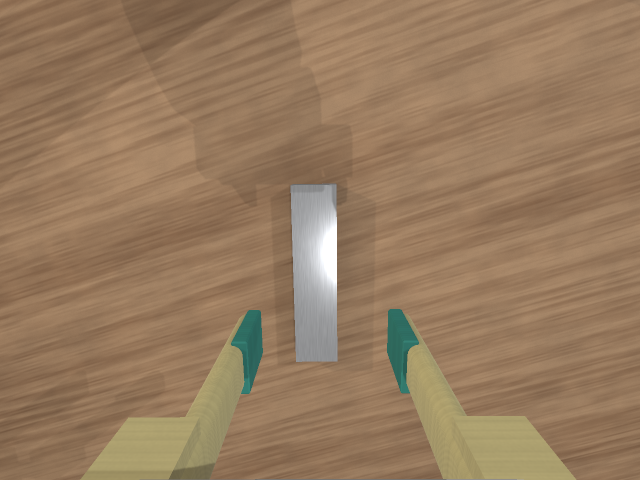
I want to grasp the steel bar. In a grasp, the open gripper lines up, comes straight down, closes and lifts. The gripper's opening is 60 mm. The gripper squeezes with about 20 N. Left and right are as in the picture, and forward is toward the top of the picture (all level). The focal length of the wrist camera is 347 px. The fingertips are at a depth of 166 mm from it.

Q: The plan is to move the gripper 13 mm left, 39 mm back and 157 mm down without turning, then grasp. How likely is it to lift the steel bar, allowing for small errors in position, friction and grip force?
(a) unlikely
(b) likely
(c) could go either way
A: c

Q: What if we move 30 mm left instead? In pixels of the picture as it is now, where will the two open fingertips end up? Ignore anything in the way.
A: [200, 331] and [325, 331]

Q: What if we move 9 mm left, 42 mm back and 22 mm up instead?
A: [236, 441] and [371, 441]

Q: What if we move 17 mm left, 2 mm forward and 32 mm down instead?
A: [242, 302] and [347, 301]

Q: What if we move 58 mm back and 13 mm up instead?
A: [261, 457] and [387, 456]

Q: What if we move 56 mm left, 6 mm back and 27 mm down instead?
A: [170, 318] and [277, 317]

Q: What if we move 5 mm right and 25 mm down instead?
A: [278, 311] and [387, 310]

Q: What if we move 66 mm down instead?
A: [279, 285] and [369, 285]

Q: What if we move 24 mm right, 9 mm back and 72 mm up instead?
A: [304, 479] and [518, 479]
